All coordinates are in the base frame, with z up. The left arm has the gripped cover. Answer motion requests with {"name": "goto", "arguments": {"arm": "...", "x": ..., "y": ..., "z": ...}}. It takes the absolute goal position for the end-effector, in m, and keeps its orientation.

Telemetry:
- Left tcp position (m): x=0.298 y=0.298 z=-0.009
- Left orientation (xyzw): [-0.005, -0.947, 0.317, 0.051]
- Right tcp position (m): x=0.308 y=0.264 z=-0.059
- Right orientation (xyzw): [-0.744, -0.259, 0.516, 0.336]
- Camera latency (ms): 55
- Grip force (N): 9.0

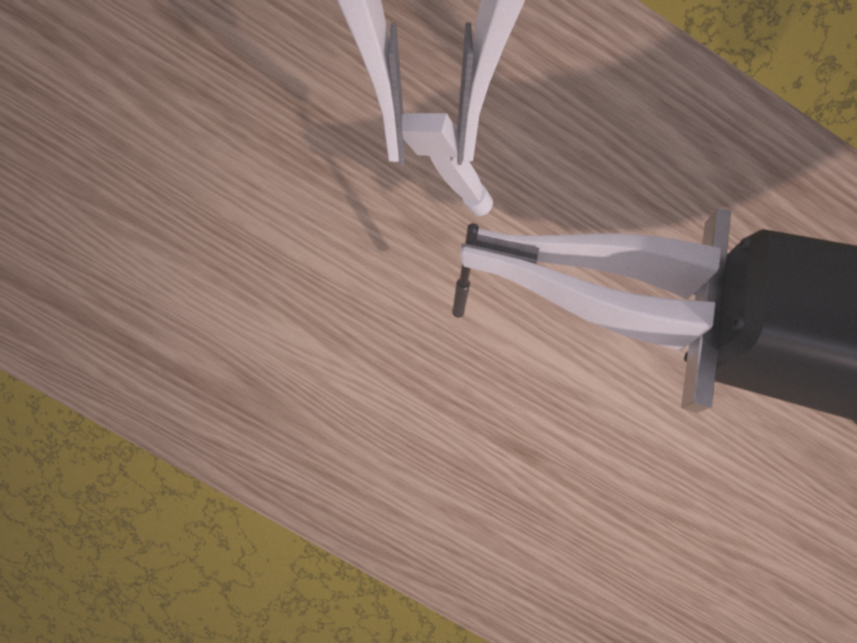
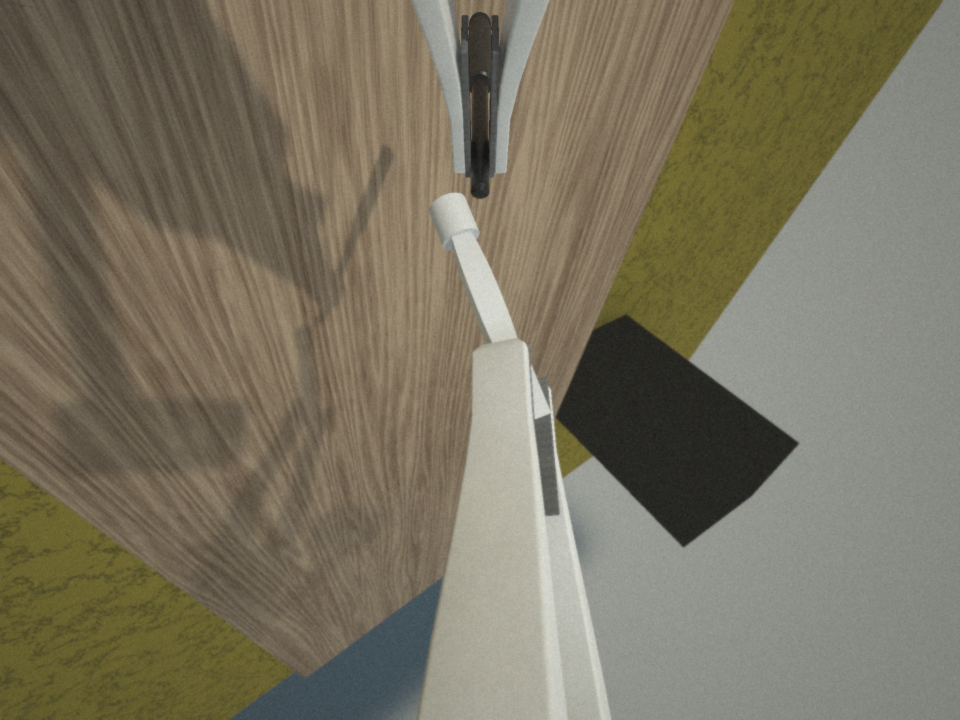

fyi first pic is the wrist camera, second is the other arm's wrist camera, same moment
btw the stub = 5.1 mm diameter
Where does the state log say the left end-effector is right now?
x=0.298 y=0.298 z=-0.009
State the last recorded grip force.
9.0 N
